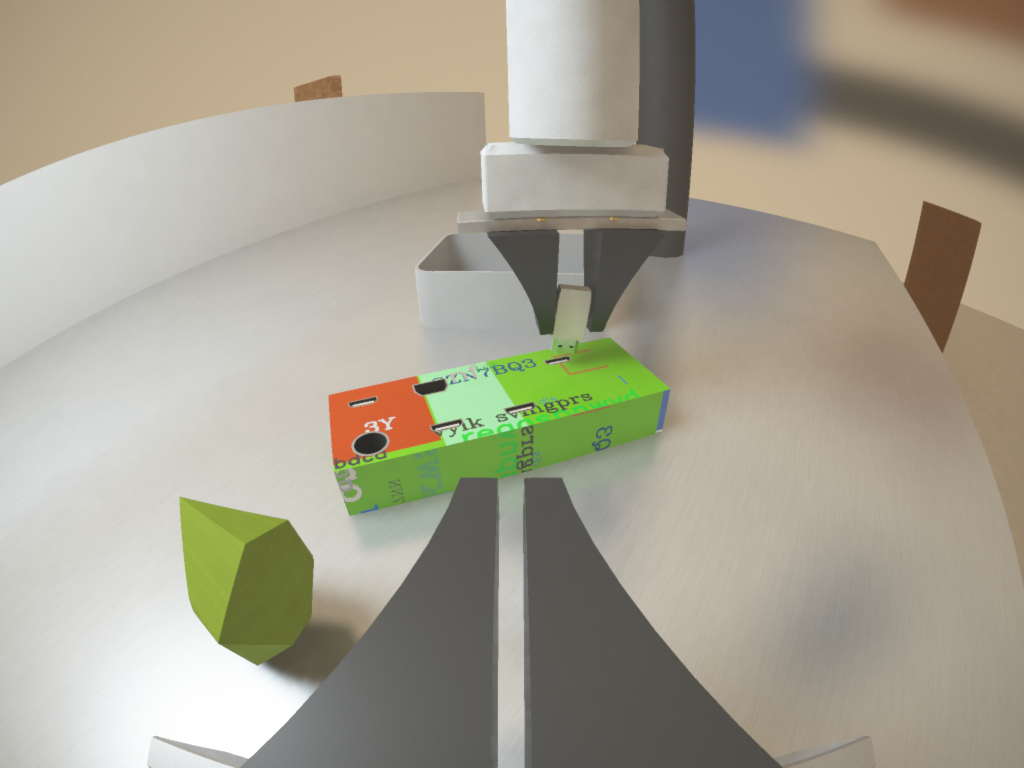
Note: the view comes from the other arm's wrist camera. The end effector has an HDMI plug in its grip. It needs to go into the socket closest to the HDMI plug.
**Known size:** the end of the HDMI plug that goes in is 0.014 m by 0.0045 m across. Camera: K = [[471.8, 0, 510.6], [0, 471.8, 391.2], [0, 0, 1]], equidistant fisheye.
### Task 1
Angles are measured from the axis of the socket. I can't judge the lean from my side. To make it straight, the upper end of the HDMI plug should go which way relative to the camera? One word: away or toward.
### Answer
toward
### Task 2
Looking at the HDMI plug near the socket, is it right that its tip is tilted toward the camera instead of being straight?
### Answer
Yes
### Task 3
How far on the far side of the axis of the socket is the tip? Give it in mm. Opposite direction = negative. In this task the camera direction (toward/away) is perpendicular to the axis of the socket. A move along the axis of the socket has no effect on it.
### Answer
-6.4
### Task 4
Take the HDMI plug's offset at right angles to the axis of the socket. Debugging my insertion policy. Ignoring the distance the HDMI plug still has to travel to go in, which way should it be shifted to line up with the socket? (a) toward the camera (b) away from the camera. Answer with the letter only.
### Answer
b
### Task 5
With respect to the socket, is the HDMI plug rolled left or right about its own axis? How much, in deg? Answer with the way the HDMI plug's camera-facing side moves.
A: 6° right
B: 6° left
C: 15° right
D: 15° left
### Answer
D
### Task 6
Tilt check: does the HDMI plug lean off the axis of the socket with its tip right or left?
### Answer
Left
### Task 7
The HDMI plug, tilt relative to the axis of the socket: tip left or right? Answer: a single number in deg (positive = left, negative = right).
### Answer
7
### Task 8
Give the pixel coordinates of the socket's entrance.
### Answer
(558, 360)
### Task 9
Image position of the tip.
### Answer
(563, 351)
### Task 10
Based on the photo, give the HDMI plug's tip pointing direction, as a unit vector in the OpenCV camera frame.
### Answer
[-0.11, 0.85, 0.51]
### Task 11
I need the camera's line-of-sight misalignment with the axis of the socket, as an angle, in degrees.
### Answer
60°
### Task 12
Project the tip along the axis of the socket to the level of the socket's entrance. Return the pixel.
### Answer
(563, 366)
